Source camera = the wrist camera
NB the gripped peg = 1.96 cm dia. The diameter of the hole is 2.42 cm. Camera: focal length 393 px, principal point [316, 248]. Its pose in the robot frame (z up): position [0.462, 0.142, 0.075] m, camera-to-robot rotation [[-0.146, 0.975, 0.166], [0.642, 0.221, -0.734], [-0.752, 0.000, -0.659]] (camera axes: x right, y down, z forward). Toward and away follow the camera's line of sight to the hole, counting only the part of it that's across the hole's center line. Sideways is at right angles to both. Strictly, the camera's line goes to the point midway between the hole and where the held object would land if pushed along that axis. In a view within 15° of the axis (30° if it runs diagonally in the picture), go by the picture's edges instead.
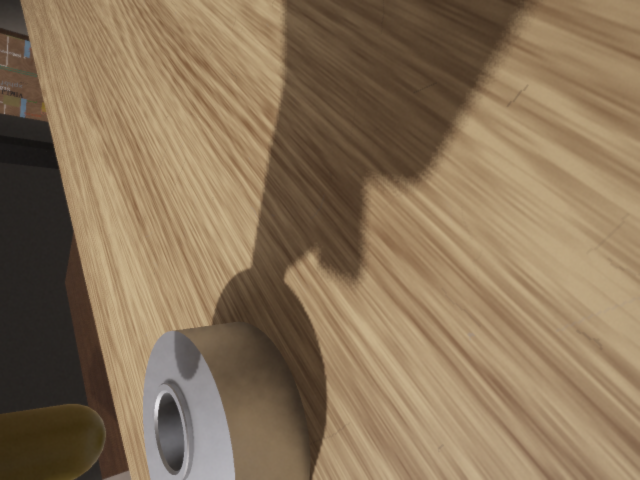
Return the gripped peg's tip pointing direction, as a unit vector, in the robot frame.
[0.08, 0.02, -1.00]

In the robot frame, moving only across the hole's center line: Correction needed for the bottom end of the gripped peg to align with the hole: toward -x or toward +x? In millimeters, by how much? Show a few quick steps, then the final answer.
Move toward the bottom of the picture ≈ 4.5 mm, along [0.80, 0.60, 0.00]
Move further from the camera ≈ 4.5 mm, along [0.60, -0.80, 0.00]
x: 4.5 × 0.8 + 4.5 × 0.6 = 6.3 mm
So: 6.3 mm +x

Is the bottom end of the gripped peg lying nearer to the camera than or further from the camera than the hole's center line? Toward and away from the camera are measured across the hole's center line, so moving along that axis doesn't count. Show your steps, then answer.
Tip at [104, 434], hole at [168, 431]
Gap along the axis ≈ 19.3 mm
Pushed straight in, it lands at [170, 415]
Its miss has a component of 5.0 px nearer to the camera
Scale that way ≈ 1.12 px/mm
Offset = 5.0 / 1.12 = 4.5 mm
So: Nearer

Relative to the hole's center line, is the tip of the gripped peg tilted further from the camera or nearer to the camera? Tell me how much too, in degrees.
2 deg further

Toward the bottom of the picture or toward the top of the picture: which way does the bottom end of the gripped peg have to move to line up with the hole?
Down

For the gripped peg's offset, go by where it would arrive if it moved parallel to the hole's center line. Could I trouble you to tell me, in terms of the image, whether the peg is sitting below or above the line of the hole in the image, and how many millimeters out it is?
Above, 4.5 mm

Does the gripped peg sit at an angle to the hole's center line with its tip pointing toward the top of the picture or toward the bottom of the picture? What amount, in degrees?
4 deg down

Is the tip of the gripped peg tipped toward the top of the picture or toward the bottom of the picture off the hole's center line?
Down

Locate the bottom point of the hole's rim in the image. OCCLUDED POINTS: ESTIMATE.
[174, 472]

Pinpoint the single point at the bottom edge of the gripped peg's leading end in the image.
[104, 441]

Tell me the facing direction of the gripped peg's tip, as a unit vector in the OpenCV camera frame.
[0.75, 0.09, 0.66]

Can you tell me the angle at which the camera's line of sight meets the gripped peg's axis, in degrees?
76

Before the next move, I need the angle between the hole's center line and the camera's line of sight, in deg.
71

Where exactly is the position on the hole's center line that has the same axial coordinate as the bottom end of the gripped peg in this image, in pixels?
[102, 451]
